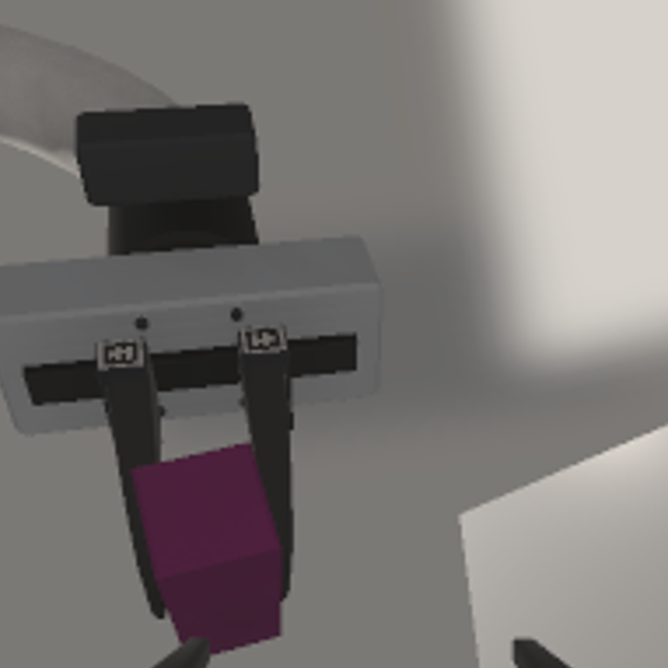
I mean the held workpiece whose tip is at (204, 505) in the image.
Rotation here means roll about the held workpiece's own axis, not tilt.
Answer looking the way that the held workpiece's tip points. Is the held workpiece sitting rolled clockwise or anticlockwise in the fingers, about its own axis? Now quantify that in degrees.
7.2 degrees clockwise
